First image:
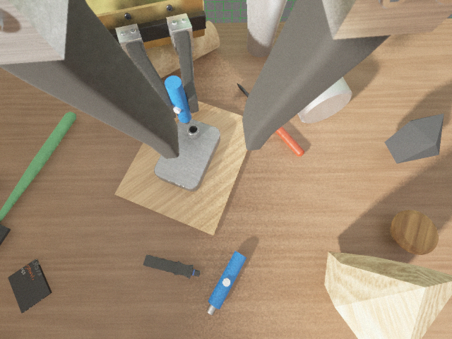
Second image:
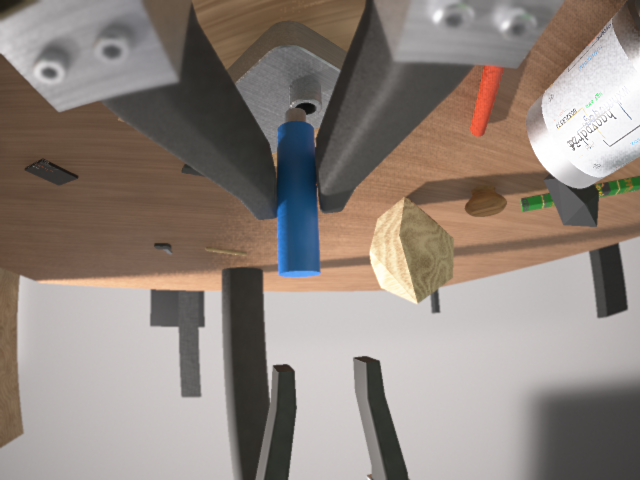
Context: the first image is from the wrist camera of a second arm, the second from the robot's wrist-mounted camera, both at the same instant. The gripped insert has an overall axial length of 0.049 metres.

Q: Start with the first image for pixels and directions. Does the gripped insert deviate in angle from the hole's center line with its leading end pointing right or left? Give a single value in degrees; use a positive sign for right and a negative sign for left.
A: 0
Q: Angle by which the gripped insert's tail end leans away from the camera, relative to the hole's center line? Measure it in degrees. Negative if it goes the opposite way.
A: 0
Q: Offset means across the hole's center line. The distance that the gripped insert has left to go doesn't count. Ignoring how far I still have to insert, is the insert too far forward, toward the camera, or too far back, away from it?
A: It's too far back.
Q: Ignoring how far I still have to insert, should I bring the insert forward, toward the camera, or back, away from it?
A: I should bring it forward.
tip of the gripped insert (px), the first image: (186, 121)
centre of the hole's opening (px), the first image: (193, 129)
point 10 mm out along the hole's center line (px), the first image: (191, 123)
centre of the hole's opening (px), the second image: (305, 108)
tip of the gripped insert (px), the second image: (295, 113)
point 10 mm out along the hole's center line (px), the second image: (306, 134)
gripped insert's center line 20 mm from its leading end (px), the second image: (296, 172)
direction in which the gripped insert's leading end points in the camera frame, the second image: [-0.05, -0.97, 0.24]
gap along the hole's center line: 6.0 mm
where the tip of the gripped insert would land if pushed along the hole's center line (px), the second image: (295, 98)
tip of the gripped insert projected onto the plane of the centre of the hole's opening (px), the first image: (187, 124)
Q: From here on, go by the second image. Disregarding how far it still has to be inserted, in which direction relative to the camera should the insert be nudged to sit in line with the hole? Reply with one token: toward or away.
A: away
